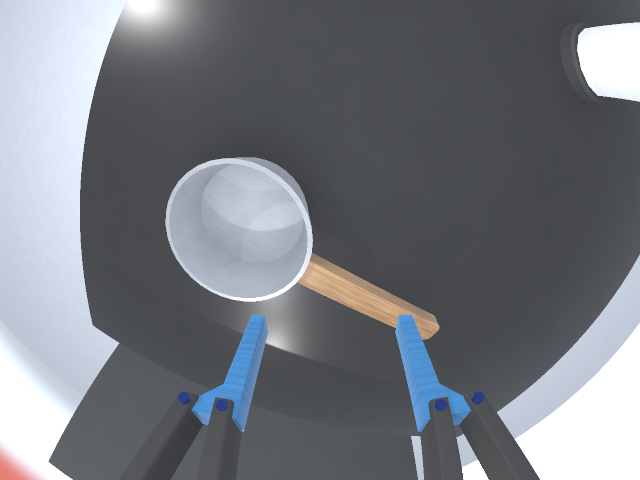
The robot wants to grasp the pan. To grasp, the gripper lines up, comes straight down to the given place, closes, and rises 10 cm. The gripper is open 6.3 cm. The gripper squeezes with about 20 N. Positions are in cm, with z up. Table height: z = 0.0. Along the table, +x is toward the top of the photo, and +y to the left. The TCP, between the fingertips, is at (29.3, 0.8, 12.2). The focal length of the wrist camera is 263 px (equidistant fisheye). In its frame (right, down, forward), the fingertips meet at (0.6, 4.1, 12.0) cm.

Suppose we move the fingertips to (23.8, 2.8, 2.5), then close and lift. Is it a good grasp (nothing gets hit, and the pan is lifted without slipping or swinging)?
No.

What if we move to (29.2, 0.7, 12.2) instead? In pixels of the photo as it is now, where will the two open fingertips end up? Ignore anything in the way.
(270, 326) and (400, 325)

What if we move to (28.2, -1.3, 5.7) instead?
(317, 272) and (405, 270)

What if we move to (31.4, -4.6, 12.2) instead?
(386, 293) and (504, 285)

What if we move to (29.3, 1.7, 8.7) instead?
(264, 282) and (370, 282)
